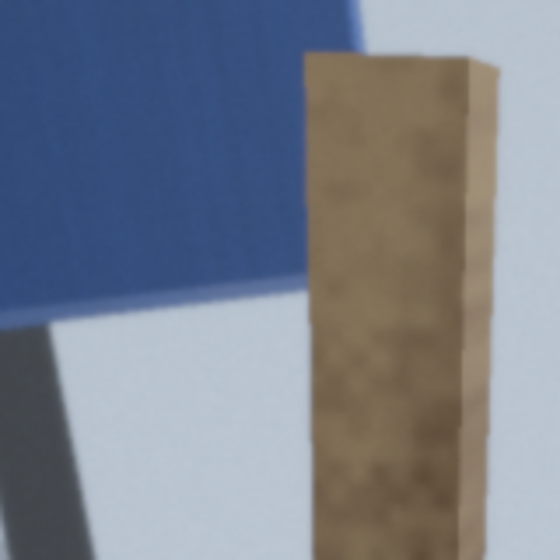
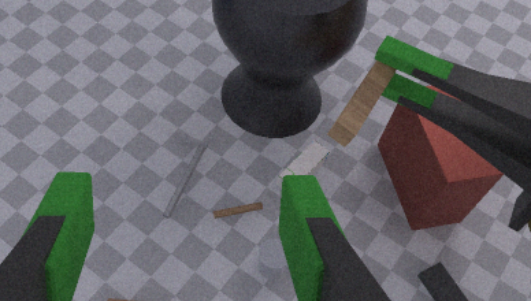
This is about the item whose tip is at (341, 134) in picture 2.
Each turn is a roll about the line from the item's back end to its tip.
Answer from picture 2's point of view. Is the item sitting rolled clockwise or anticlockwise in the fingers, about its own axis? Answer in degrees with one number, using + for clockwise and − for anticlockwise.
13.4
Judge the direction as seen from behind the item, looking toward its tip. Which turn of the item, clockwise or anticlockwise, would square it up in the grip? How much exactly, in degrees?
clockwise, 13.4 degrees
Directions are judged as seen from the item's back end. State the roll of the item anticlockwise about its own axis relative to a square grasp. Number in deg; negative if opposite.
13.4
